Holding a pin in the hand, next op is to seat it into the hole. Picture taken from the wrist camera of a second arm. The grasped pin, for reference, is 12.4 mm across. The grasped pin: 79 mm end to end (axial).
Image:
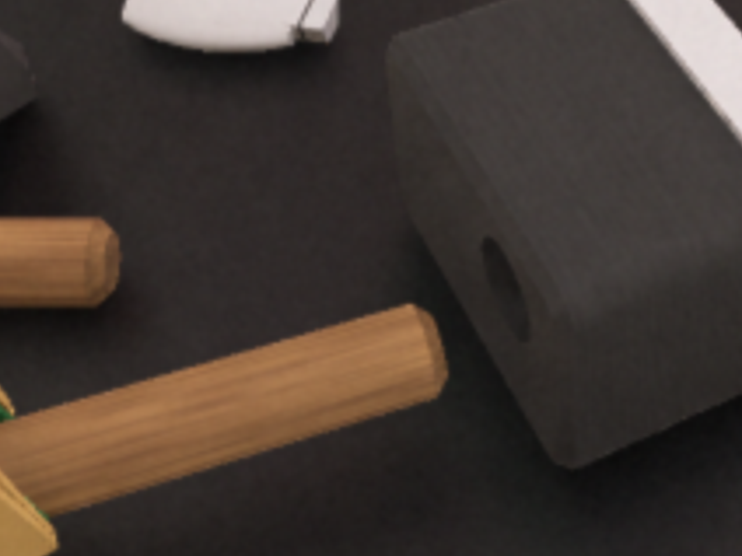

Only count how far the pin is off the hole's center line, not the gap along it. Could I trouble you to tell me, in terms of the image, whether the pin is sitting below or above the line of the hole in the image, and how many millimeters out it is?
Below, 3 mm

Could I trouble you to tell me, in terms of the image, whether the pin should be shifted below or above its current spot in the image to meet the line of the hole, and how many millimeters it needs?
Above, 3 mm

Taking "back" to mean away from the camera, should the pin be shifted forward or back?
forward

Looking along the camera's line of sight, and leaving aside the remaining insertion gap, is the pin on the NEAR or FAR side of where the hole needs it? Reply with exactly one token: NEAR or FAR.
FAR

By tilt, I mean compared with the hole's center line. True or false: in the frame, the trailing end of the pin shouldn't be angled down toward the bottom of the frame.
False

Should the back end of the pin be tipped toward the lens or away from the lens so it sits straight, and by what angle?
Toward the lens, 5°

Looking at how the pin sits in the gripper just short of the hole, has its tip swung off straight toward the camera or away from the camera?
Its tip has swung 5° toward the camera.

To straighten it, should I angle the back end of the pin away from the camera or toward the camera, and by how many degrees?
Toward the camera, 5 degrees
